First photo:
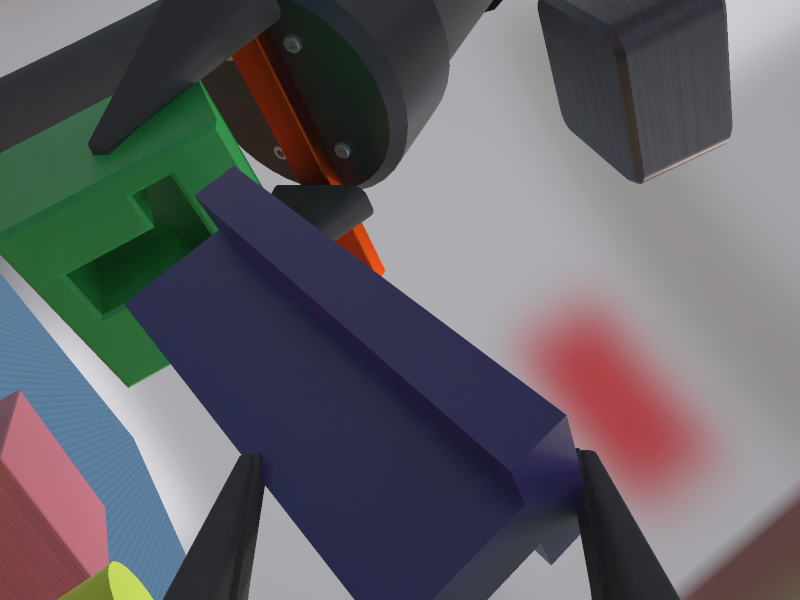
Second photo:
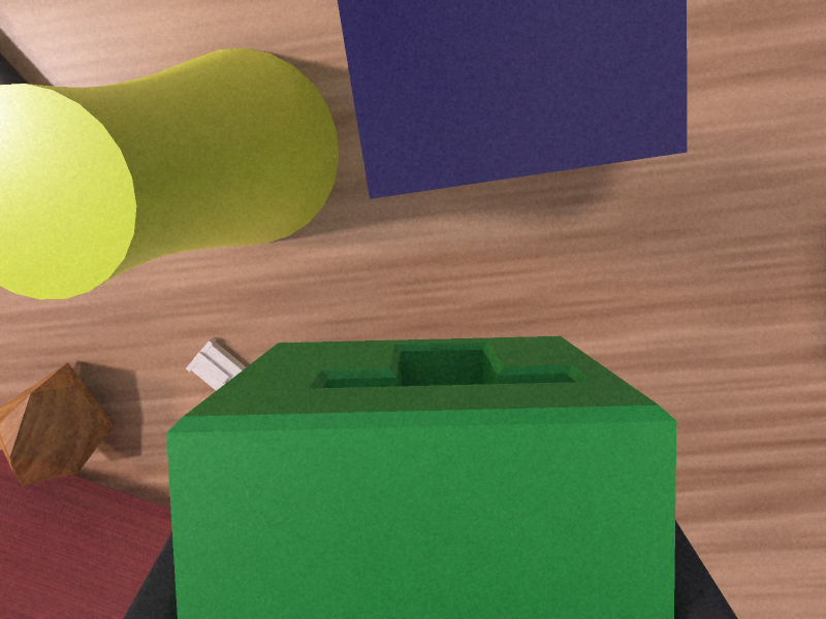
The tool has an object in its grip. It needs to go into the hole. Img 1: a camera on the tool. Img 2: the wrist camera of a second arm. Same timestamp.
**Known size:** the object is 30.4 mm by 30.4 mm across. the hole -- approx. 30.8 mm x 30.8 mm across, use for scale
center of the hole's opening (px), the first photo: x=146, y=264
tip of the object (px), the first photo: x=208, y=272
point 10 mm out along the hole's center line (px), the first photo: x=151, y=287
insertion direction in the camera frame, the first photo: [-0.37, -0.54, 0.76]
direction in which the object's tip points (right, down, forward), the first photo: [-0.62, -0.47, 0.63]
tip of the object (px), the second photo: x=502, y=151
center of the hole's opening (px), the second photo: x=445, y=360
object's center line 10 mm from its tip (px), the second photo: x=493, y=59
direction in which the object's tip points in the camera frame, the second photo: [0.14, 0.92, 0.36]
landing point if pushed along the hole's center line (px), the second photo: x=505, y=380
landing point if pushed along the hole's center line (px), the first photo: x=189, y=210
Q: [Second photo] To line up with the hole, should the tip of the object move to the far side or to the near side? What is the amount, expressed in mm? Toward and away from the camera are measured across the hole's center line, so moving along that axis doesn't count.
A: far side, 14.0 mm
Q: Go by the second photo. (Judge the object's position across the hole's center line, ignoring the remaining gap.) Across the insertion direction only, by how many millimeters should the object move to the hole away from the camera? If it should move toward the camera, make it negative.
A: +14.0 mm
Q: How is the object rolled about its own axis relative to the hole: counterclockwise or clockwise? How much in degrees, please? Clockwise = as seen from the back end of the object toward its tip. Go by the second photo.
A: counterclockwise, 2°
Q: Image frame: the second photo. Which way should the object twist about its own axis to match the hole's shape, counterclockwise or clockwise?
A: clockwise
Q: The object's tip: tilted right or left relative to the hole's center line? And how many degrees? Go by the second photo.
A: right, 5°
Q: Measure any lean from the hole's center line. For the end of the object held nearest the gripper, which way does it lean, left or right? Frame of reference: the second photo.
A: left
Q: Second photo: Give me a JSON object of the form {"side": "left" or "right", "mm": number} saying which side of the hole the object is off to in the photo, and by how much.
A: {"side": "right", "mm": 7.5}
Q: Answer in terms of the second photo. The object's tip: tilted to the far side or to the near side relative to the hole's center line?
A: far side
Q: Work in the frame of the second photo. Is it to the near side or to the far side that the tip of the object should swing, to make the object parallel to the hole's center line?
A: near side
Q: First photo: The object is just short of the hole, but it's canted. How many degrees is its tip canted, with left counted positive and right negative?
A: +17°
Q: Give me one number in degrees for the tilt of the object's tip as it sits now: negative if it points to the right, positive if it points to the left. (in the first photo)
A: +17°
